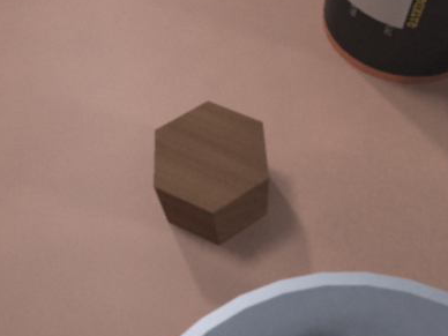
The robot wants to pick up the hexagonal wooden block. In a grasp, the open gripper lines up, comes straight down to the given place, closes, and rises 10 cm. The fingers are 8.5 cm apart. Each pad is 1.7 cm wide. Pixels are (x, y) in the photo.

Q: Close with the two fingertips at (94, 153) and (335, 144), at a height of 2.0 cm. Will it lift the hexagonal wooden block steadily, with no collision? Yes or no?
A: Yes
